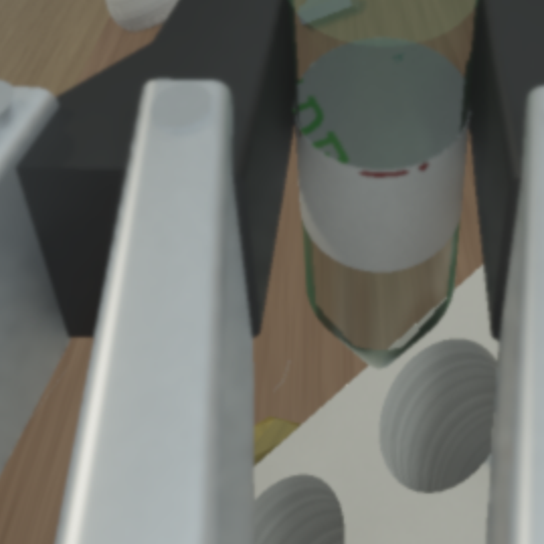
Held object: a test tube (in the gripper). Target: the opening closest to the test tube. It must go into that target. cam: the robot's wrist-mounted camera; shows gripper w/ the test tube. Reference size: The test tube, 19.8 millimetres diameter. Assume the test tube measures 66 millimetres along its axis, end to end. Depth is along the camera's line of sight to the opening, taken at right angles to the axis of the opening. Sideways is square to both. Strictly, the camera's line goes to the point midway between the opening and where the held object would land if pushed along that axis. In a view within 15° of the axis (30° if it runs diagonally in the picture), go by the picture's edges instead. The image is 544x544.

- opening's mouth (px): (441, 409)
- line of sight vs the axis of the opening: 40°
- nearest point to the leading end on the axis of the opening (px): (396, 349)
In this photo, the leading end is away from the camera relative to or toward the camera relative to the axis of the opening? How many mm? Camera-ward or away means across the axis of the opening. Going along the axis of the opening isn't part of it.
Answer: away, 2 mm
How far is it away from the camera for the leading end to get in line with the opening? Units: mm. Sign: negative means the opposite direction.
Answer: -2
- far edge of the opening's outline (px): (406, 364)
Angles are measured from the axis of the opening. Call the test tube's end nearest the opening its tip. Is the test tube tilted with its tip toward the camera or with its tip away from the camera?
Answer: It's tilted 22° with its tip away from the camera.
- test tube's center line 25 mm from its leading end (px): (380, 237)
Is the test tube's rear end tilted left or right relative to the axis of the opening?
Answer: right
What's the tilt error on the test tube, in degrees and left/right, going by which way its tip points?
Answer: 20° left
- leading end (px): (379, 350)
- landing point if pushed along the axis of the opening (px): (425, 410)
